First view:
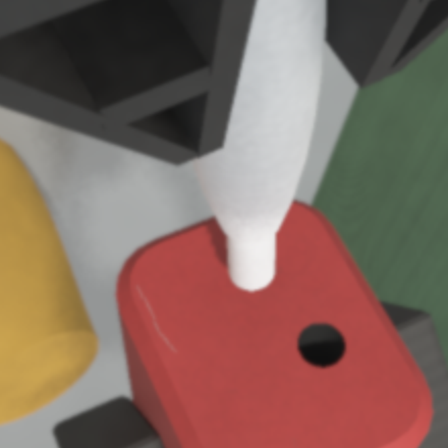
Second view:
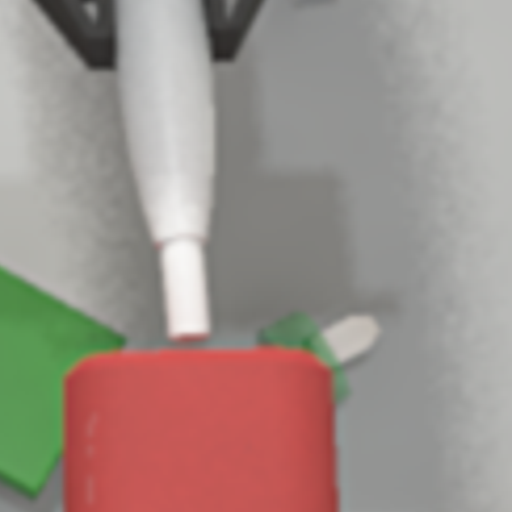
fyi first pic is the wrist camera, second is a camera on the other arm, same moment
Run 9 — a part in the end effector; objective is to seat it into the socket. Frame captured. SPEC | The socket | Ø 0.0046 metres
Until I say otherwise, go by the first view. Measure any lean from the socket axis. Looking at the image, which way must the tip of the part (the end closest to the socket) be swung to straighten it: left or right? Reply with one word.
left
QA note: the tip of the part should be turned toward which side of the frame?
Left
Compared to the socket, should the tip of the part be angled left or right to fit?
Left.
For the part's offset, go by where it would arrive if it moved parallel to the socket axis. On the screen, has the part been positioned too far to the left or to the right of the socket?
It has been positioned too far to the left.
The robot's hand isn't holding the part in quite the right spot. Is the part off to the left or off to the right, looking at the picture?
It's off to the left.
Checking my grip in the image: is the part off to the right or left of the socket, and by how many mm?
Left, 7.7 mm
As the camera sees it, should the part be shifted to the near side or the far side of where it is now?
the near side
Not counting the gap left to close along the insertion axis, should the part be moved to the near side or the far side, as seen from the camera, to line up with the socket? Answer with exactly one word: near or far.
near
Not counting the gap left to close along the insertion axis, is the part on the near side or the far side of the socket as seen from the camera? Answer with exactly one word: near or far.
far
